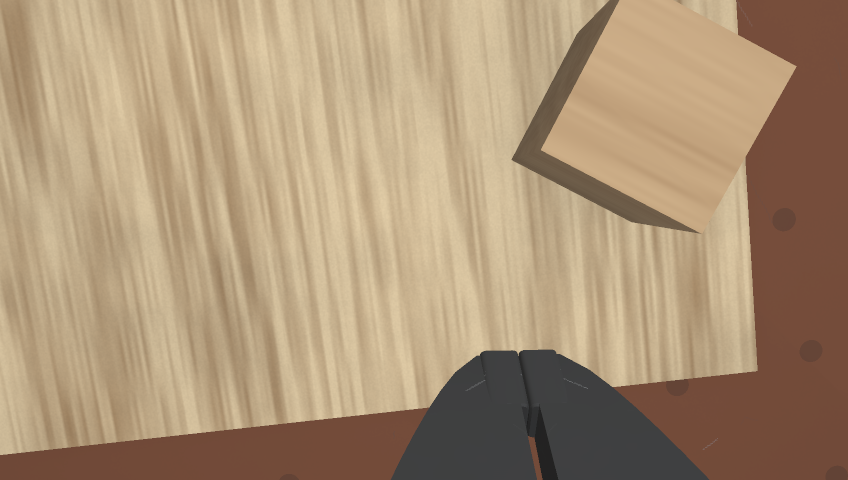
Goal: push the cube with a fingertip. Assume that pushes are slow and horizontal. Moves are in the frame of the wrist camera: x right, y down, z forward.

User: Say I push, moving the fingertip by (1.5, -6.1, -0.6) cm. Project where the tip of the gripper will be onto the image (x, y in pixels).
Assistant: (578, 131)

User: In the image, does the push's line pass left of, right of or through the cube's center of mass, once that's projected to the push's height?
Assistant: Left of it

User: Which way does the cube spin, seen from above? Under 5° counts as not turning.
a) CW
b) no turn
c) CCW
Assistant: a
